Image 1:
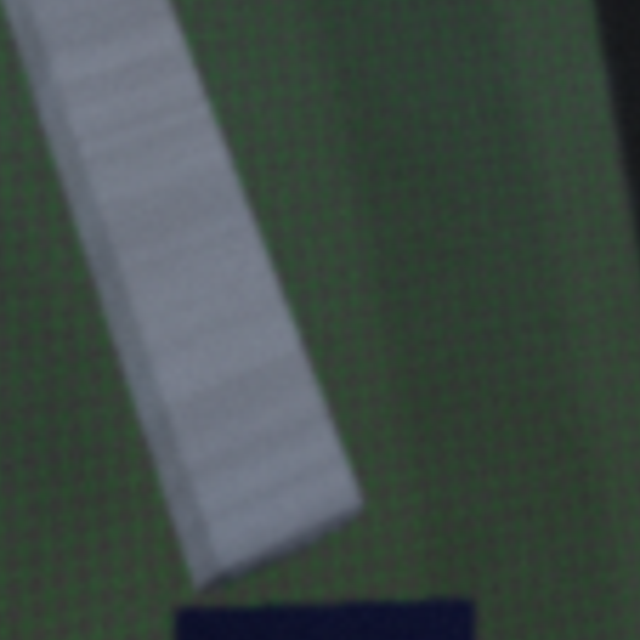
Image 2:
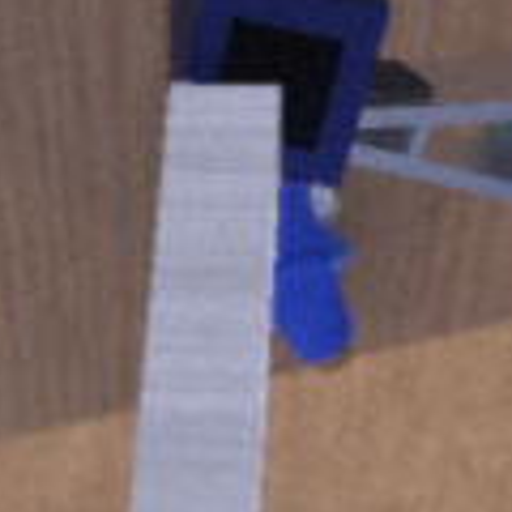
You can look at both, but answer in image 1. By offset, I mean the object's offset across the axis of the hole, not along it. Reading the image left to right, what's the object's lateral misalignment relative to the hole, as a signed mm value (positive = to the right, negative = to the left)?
-2.5 mm
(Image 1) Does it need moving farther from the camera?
No.
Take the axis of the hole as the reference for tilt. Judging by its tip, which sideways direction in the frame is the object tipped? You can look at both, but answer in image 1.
Right
